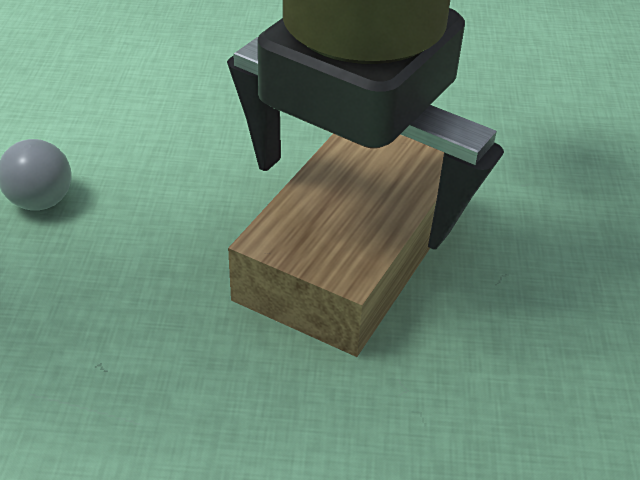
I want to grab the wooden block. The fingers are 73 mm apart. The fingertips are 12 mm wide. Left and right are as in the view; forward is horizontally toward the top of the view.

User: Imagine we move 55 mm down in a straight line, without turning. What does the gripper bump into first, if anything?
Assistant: The table
